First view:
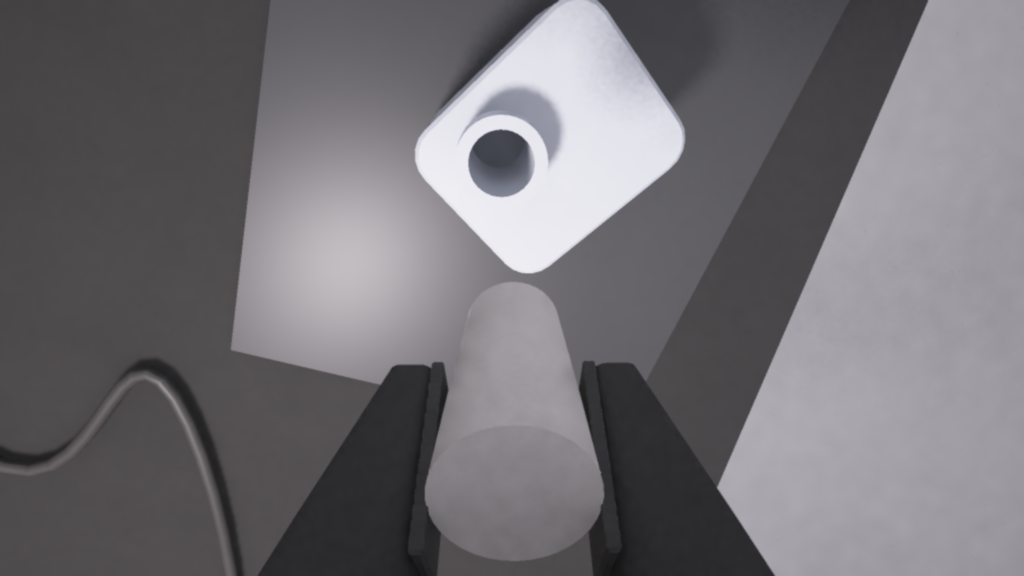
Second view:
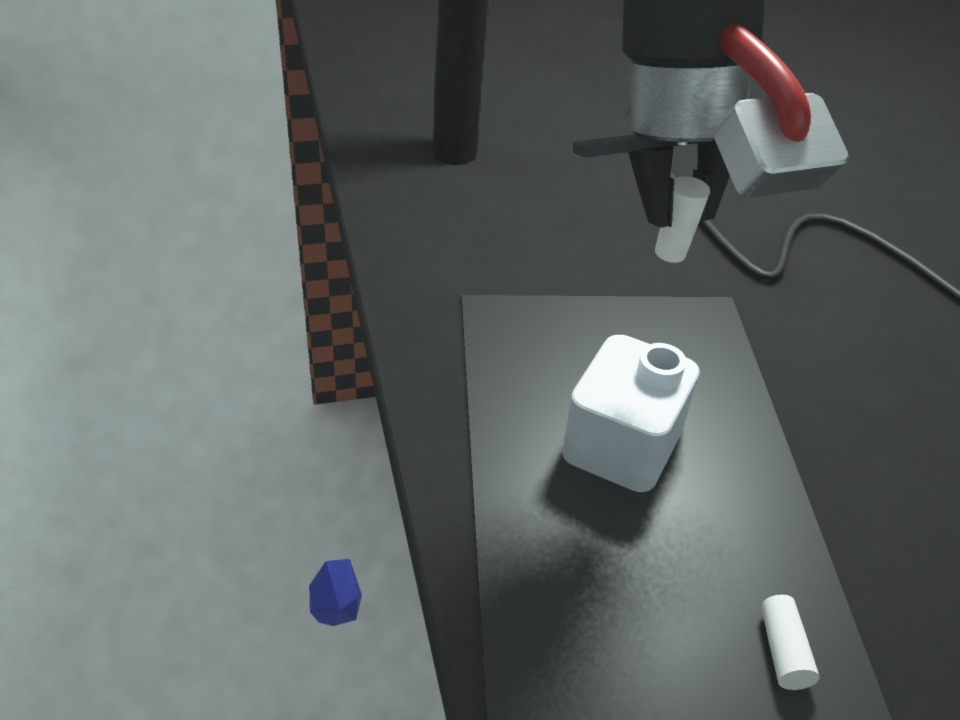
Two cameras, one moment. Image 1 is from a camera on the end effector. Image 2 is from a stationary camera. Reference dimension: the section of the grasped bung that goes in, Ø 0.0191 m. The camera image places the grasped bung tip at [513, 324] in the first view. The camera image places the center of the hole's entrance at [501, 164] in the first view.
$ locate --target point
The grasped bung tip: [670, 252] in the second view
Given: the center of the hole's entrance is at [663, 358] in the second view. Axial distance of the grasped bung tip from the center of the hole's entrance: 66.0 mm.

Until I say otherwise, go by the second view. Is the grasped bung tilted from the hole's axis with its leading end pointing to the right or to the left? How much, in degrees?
left, 4°

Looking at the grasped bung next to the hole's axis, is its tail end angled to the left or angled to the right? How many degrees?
right, 4°

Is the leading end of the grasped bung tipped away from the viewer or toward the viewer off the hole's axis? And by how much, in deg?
0°

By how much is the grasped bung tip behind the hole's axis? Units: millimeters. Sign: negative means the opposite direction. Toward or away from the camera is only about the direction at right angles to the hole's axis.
13.4

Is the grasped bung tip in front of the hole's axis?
no

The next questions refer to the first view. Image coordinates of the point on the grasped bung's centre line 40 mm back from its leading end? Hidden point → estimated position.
[514, 474]

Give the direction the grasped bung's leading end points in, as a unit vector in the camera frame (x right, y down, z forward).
[-0.01, -0.41, 0.91]

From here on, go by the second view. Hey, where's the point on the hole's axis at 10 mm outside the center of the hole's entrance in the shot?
[666, 346]

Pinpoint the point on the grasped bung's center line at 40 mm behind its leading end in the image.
[689, 193]

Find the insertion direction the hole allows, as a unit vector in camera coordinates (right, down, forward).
[-0.05, 0.73, 0.68]

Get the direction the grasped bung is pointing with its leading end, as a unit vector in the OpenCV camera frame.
[-0.11, 0.71, 0.70]

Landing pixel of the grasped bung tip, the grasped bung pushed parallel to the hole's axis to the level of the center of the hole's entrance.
[649, 340]

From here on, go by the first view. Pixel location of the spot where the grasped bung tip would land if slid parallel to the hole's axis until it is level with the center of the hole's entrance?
[501, 220]
